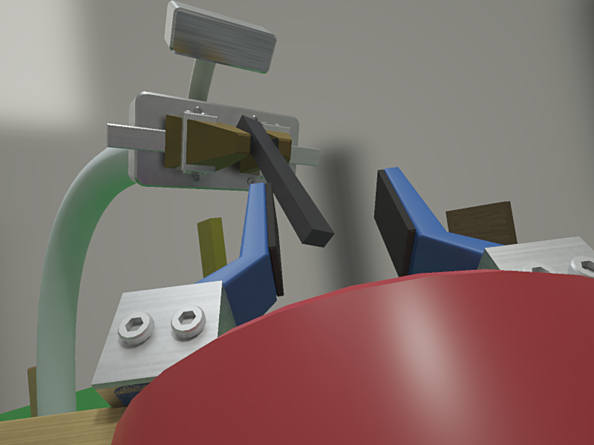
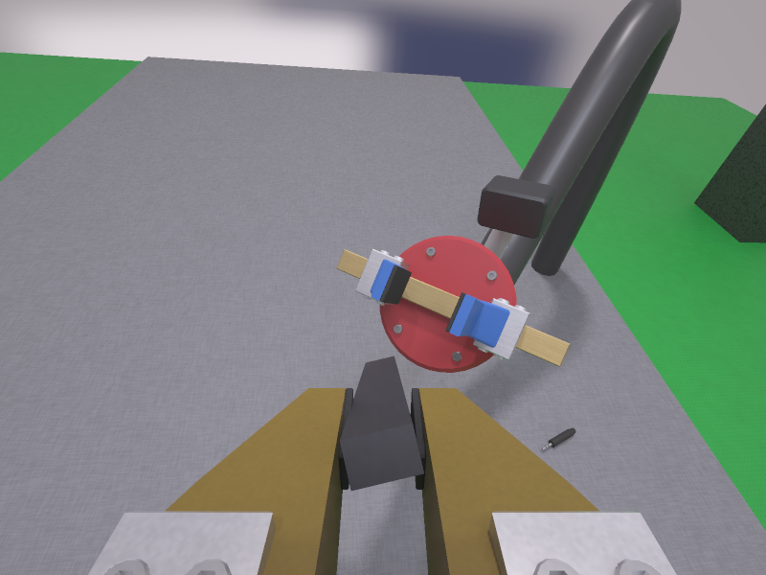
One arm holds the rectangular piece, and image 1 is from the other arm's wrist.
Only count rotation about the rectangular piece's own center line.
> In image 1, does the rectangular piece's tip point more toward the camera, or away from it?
Toward
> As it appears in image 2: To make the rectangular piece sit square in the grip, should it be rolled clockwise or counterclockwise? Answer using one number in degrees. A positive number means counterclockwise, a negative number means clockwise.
-13.1
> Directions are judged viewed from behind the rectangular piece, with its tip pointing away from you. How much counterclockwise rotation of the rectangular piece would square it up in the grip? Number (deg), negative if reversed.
-13.1
